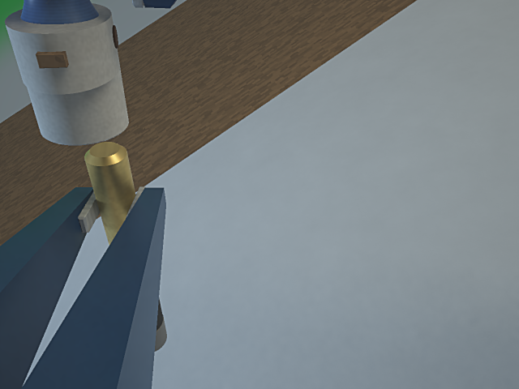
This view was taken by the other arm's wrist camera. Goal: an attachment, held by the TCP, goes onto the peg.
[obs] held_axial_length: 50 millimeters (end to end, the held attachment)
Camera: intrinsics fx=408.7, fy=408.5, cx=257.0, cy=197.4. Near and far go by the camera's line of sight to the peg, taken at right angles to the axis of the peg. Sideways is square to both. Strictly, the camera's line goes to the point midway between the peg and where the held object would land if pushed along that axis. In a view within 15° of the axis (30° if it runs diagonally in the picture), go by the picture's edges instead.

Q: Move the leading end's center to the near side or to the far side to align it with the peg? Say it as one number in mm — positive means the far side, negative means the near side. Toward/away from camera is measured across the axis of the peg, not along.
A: +11.5

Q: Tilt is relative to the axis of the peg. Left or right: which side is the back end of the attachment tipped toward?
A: Right

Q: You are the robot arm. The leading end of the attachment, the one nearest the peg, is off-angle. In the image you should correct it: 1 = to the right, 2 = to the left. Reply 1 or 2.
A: 1

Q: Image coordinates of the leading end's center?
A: (86, 126)

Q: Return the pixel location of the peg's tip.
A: (104, 149)

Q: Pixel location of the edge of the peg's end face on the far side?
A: (102, 142)

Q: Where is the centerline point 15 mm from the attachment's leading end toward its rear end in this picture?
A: (68, 49)

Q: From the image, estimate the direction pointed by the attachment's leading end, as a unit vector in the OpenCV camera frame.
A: [-0.04, 0.81, 0.59]

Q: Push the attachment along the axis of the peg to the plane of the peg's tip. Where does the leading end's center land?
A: (99, 177)

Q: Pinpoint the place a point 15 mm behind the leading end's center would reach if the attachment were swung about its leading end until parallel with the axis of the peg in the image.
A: (66, 51)

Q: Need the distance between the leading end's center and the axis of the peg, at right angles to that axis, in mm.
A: 11.8
